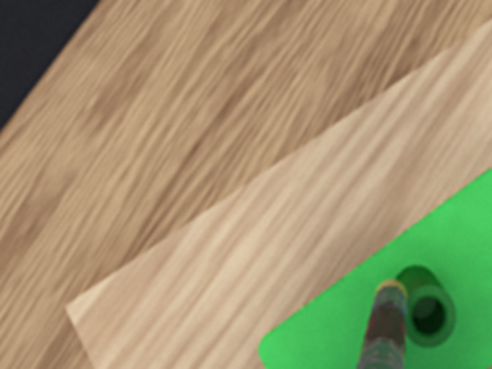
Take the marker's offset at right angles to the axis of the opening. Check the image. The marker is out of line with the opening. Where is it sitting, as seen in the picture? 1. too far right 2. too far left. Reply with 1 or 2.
2
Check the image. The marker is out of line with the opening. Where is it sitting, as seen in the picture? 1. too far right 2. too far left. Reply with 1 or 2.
2
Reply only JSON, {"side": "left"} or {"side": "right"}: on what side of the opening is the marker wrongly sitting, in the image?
{"side": "left"}
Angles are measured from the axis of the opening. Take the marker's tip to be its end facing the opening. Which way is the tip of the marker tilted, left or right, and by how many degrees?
Right, 5 degrees
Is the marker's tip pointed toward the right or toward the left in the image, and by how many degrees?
Toward the right, 5°
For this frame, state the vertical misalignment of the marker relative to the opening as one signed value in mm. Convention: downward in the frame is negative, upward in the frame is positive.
+8.8 mm
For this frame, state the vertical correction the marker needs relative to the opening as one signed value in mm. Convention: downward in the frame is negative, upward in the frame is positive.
-8.8 mm
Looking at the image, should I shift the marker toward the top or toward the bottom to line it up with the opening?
Shift it toward the bottom of the image.
